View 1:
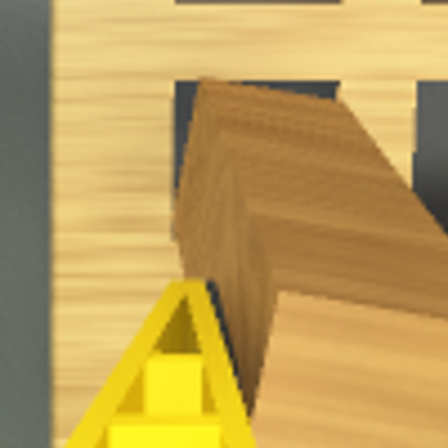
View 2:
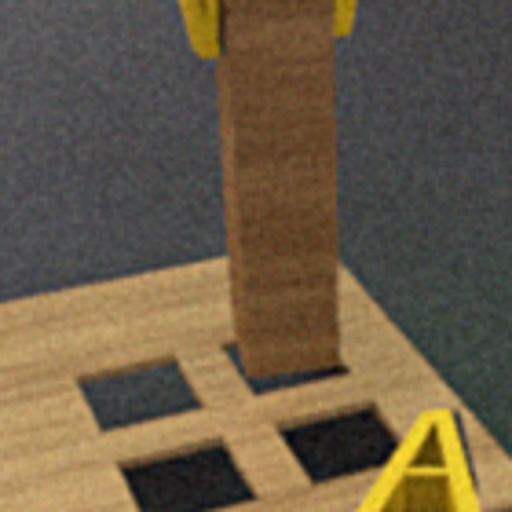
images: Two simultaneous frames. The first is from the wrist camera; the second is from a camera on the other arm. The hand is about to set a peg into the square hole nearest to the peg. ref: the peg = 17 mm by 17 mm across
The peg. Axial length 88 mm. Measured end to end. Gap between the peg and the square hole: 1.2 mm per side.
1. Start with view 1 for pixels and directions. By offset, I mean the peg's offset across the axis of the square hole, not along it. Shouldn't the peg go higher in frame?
No

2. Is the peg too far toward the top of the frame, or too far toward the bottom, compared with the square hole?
Too far toward the top

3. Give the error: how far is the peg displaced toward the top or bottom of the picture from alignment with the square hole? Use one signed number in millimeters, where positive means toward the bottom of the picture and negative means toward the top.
-1 mm

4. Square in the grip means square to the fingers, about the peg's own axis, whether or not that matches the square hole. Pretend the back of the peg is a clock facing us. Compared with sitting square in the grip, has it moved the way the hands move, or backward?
It has moved the way the hands move, 10°.

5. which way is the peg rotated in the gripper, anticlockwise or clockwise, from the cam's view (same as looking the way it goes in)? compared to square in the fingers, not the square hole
clockwise

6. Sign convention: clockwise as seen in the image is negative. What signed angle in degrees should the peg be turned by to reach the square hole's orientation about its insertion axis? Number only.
10
